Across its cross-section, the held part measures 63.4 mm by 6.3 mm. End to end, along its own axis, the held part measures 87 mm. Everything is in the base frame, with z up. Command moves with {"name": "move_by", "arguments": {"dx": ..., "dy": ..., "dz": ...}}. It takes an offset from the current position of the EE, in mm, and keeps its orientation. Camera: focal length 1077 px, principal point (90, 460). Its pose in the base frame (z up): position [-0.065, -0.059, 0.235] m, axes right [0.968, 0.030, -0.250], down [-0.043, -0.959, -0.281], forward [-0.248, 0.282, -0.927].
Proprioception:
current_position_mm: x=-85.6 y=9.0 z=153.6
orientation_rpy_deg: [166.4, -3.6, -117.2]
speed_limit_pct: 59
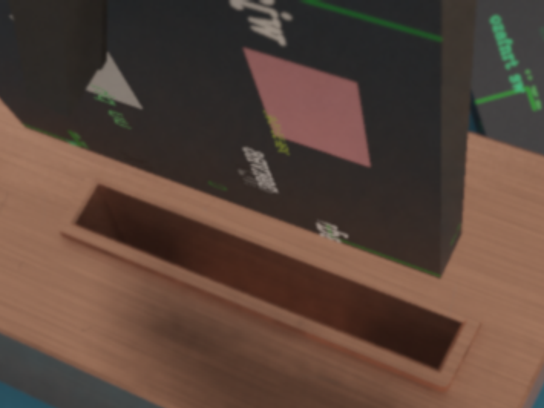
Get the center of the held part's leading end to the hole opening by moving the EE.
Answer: {"name": "move_by", "arguments": {"dx": 0.8, "dy": 0.1, "dz": -28.2}}
